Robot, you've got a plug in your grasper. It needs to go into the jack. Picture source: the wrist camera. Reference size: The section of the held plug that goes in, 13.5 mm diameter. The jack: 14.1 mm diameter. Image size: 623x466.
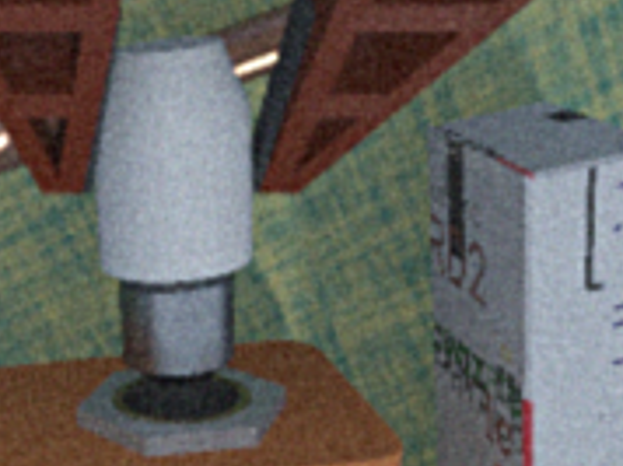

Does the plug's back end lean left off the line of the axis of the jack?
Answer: Yes

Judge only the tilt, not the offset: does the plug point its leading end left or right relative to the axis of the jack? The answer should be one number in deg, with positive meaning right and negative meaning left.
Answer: +2

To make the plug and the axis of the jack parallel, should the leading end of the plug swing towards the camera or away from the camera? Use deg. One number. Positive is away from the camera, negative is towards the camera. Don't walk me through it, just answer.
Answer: +1

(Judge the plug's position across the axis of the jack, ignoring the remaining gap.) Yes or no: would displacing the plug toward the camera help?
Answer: Yes
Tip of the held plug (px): [178, 371]
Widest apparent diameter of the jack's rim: 119 px
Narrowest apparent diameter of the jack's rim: 44 px
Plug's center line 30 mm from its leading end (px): [170, 121]
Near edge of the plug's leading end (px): [178, 385]
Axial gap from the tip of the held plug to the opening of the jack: 0.0015 m
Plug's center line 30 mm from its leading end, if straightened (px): [178, 121]
